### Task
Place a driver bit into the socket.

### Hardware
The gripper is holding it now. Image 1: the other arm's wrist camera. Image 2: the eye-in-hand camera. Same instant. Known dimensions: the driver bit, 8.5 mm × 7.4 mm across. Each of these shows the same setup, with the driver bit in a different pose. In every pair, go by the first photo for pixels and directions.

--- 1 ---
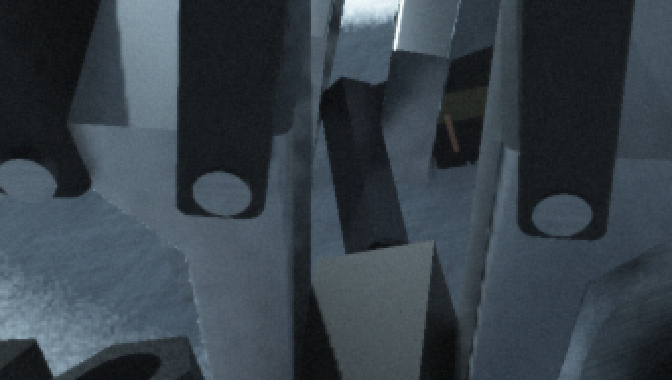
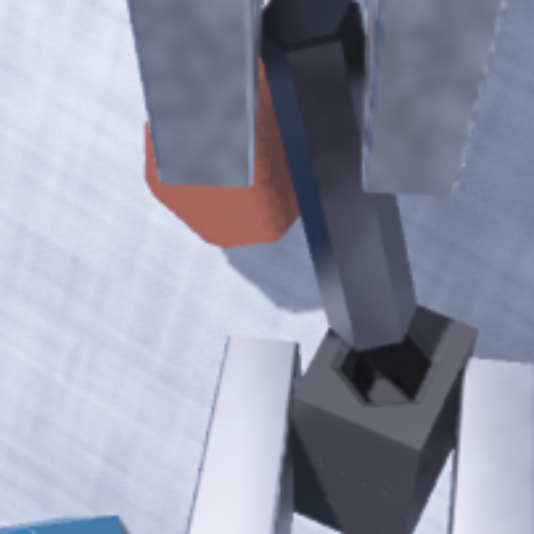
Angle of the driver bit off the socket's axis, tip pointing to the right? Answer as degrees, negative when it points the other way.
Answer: +11
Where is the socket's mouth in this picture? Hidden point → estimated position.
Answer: (391, 301)
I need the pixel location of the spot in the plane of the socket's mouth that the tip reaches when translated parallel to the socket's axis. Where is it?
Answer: (376, 304)

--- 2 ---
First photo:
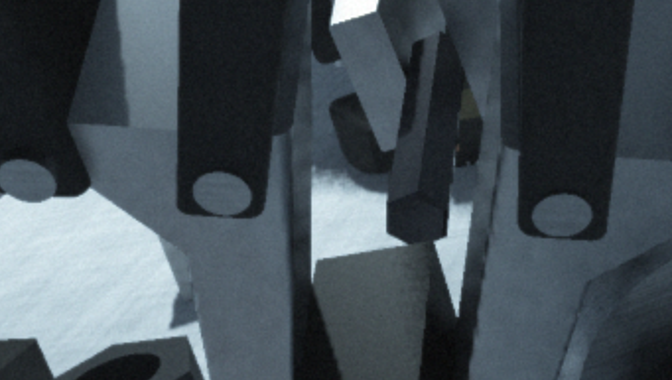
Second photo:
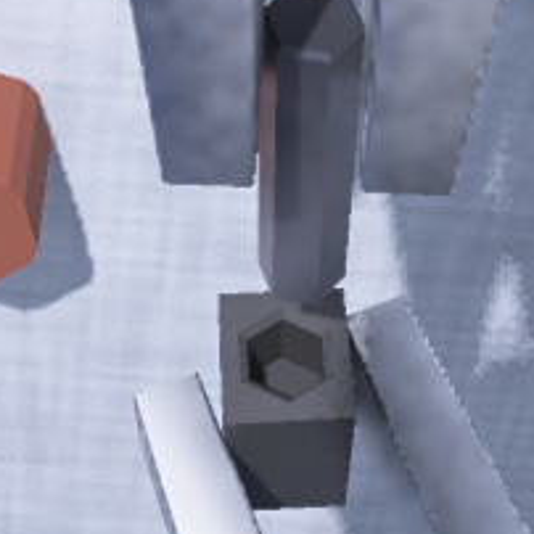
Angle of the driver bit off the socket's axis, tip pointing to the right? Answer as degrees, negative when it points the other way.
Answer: 0
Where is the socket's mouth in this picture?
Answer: (391, 301)
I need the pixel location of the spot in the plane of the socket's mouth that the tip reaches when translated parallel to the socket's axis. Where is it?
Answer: (405, 307)

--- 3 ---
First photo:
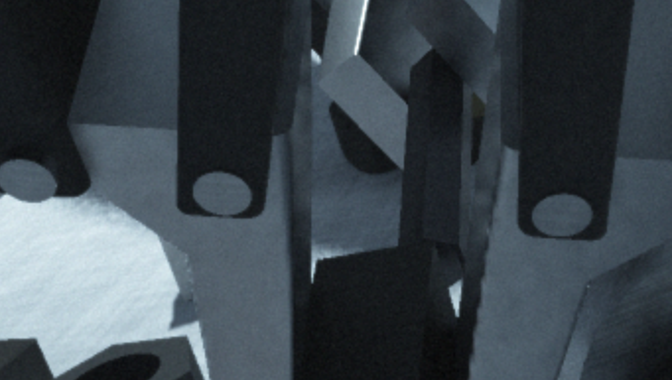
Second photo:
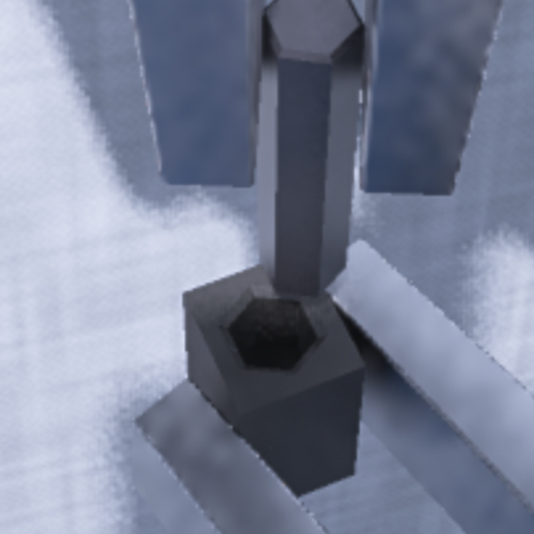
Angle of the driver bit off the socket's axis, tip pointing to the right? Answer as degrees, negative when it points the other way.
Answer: +2
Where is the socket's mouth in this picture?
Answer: (391, 301)
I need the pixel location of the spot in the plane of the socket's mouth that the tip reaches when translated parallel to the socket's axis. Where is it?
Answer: (428, 308)

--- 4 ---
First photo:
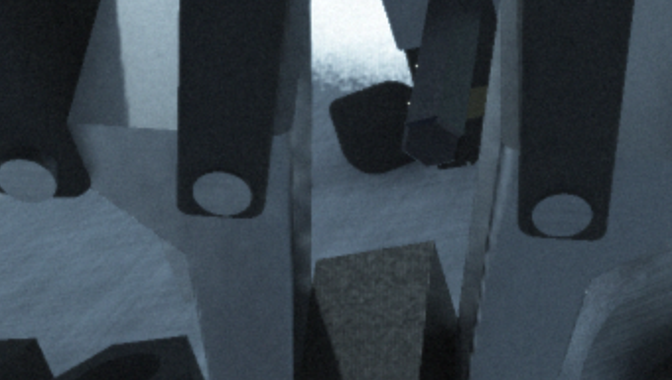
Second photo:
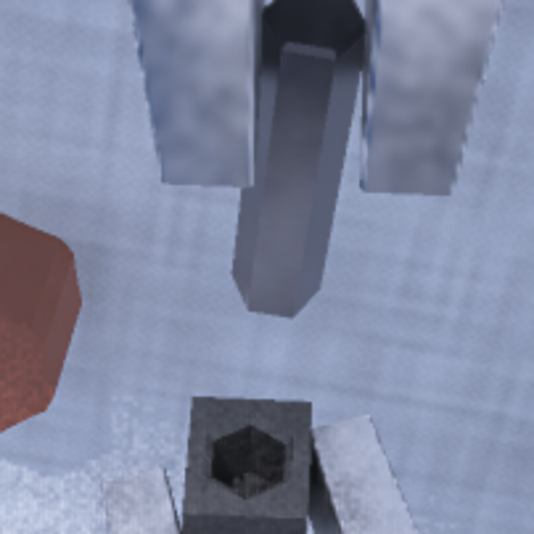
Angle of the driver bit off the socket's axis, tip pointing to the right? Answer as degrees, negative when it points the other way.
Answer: -2
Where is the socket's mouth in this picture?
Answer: (391, 301)
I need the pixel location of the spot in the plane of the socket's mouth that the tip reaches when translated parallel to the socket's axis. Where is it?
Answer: (413, 297)

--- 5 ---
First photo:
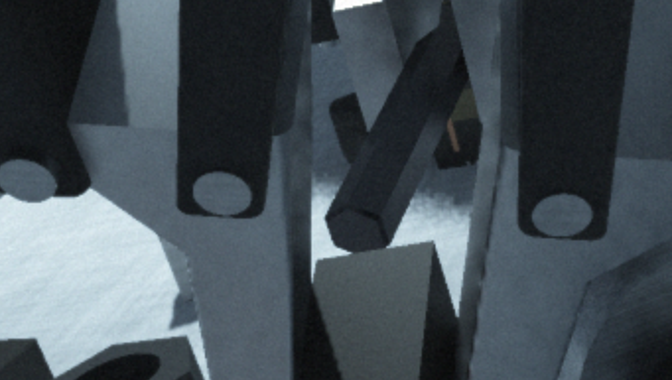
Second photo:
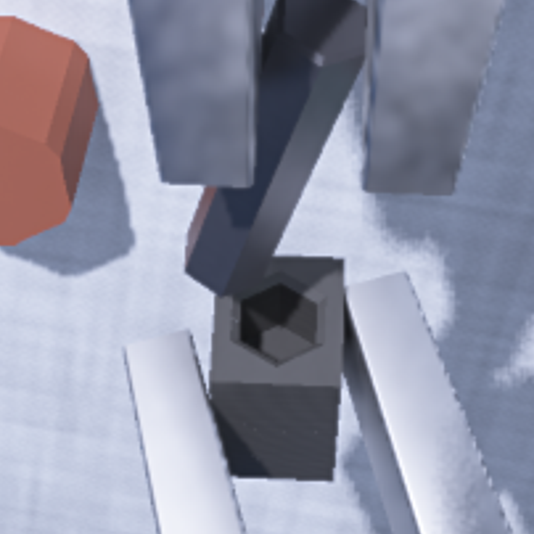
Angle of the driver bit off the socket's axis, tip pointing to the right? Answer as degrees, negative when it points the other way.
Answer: -12
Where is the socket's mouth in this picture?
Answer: (391, 301)
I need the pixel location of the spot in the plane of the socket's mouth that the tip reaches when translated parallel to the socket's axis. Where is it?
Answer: (343, 303)

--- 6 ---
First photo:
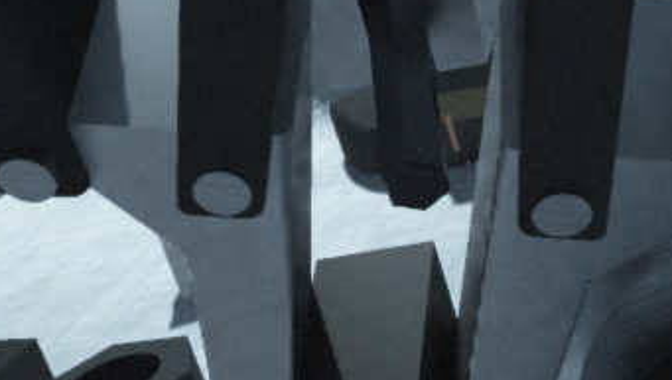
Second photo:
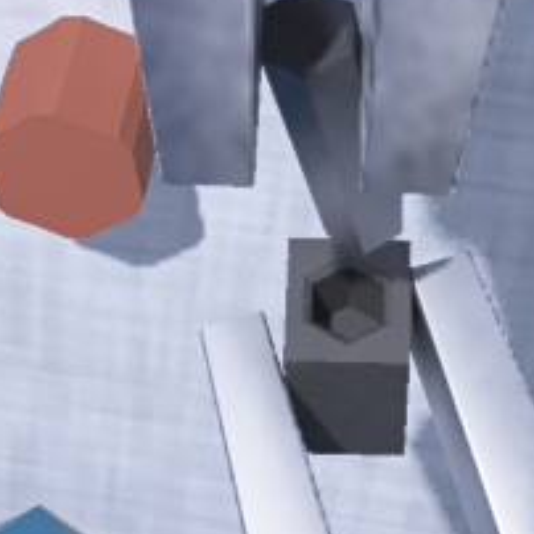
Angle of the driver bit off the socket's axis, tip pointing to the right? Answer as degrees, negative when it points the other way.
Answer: +10
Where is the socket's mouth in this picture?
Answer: (391, 301)
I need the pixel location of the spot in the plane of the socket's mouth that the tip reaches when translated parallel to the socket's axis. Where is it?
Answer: (404, 291)
